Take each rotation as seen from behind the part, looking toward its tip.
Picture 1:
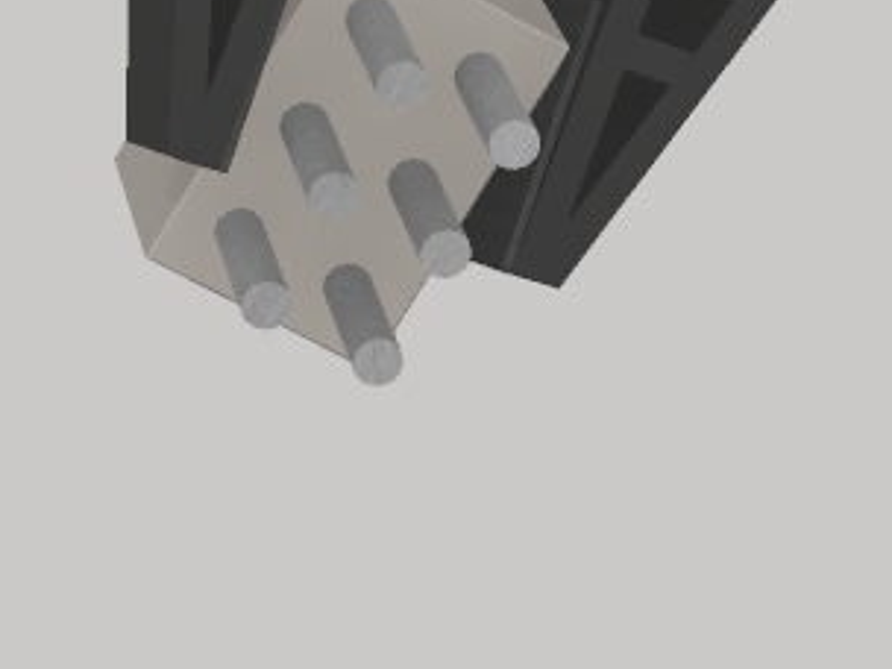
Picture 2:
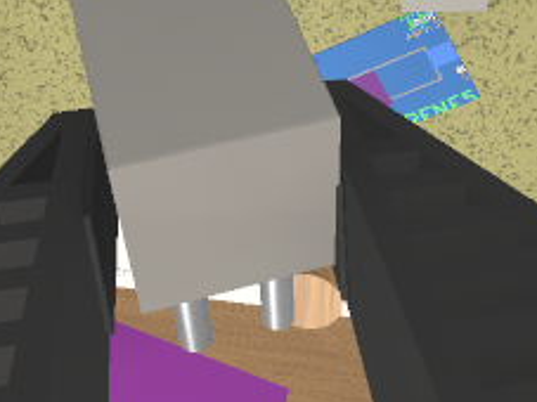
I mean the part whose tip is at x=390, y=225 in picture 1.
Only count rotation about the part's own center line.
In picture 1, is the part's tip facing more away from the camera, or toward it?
Toward
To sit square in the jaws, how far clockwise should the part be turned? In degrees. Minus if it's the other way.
8
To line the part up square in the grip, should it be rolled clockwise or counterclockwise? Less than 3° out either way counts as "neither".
Clockwise
